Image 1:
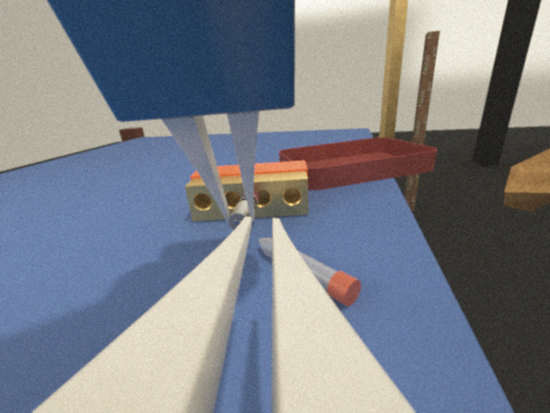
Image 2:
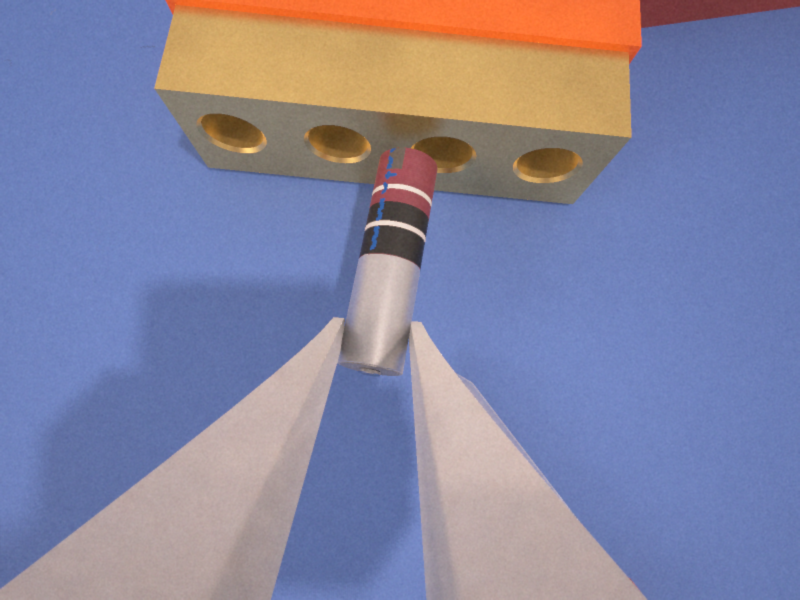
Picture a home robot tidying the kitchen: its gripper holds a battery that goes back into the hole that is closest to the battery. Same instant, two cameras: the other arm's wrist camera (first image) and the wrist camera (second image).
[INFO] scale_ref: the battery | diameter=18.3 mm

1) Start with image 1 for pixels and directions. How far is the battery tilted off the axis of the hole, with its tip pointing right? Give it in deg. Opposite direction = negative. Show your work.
Tip at [251, 197]
50 mm back along its center line: [241, 215]
If it were straight, that would be at [246, 216]
The difference has a component of 4.5 px left
At about 1.08 px/mm, that's 4.5 / 1.08 = 4.2 mm
Its back end leans asin(4.2 / 50) = 5° that way, so its tip points right
=> 5
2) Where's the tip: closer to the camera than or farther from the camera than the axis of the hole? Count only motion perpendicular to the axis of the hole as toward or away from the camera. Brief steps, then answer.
Image 1: tip at [251, 197], hole at [261, 198]
Image 2: tip at [408, 164], hole at [442, 156]
Let g be the gap along the axis, d the offset away from image 1's camera, and s the offset to the right in image 1
s ≈ -11.7 mm
In image 1 it looks 0.7 mm out along the axis: 0.38 g + 0.93 d + 0.05 s = 0.7
In image 2 it looks 3.0 mm out along the axis: 0.85 g + 0.49 d + 0.19 s = 3.0
Solving: g = 7.0 mm, d = -1.5 mm
=> closer
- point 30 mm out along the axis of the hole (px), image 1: [260, 209]
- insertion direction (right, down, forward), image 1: [0.02, -0.40, 0.92]
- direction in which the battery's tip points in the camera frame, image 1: [0.10, -0.38, 0.92]
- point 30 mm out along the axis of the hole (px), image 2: [435, 241]
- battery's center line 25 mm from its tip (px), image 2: [394, 237]
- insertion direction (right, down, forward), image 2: [0.09, -0.96, 0.25]
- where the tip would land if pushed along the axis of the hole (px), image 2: [410, 144]
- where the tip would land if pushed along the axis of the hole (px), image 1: [252, 194]
